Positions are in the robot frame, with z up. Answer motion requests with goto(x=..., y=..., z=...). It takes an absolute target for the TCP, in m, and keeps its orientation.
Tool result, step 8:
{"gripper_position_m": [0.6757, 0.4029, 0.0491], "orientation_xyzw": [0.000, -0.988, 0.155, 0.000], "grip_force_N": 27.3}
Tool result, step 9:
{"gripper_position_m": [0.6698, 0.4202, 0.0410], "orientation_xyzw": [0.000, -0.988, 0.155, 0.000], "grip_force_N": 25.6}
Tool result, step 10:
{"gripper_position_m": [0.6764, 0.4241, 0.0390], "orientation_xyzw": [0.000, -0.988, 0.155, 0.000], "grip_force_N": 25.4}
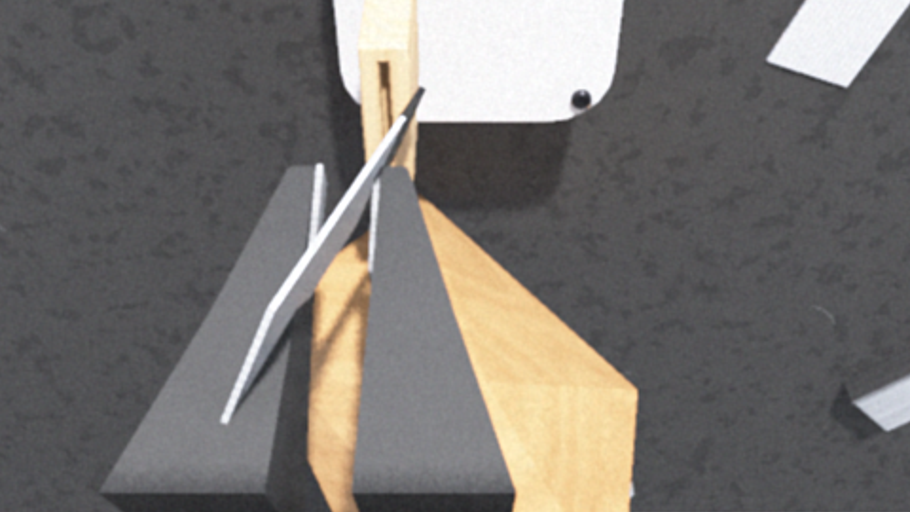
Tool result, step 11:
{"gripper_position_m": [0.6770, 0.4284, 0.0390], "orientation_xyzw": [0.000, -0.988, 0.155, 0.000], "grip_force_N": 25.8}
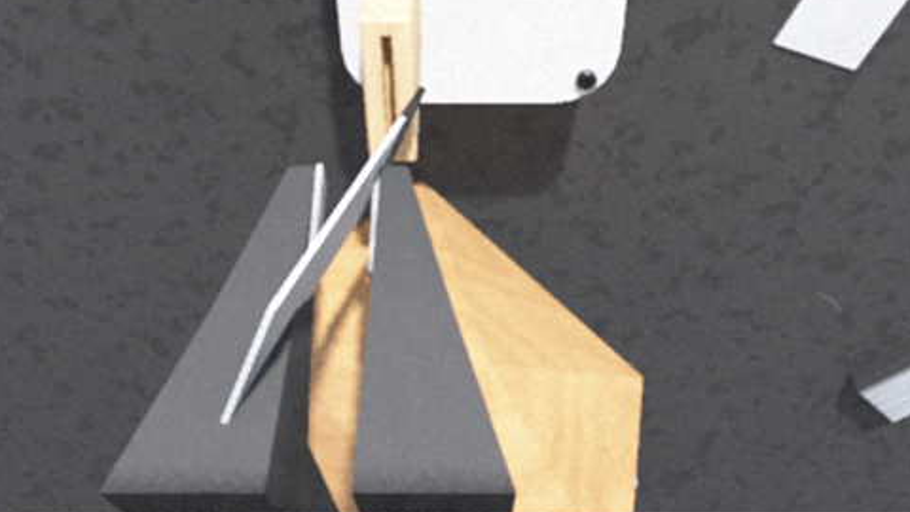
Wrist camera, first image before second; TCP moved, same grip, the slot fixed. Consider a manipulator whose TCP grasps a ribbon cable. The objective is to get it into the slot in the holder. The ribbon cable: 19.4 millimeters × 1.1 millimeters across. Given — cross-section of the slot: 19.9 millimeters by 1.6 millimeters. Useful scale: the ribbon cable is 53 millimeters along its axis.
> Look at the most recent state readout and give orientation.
[0.000, -0.988, 0.155, 0.000]
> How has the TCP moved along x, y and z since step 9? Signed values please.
[0.0072, 0.0082, -0.0020]
